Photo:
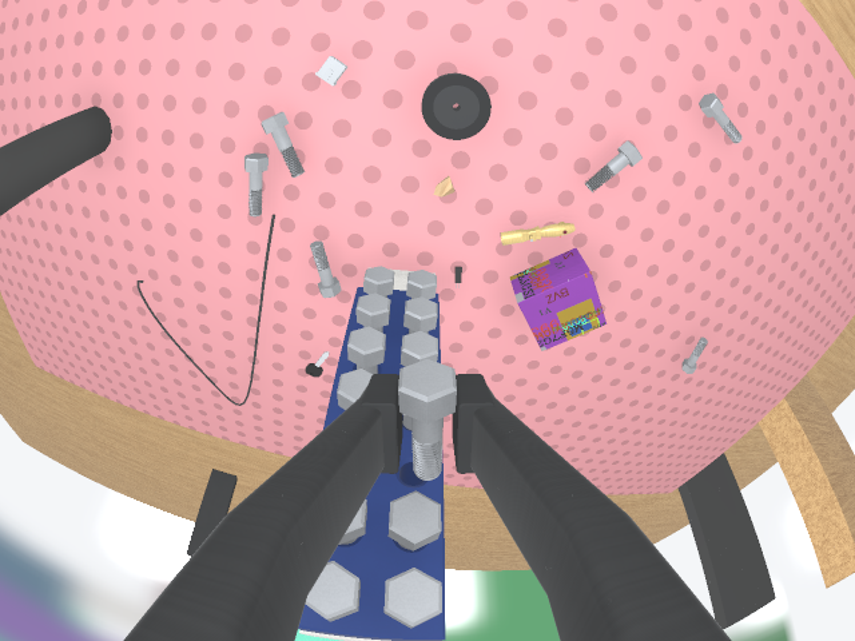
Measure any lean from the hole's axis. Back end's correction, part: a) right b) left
a
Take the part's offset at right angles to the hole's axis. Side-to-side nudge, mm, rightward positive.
-5.9 mm
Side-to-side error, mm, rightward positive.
5.9 mm
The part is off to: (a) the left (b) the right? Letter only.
b
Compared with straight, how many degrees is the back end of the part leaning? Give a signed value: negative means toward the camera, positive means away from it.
+6°
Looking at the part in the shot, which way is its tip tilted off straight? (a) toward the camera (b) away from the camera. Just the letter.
a
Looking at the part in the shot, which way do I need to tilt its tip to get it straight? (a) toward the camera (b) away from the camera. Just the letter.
b
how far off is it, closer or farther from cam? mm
closer, 3.8 mm
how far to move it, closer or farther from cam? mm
farther, 3.8 mm
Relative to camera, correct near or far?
Far
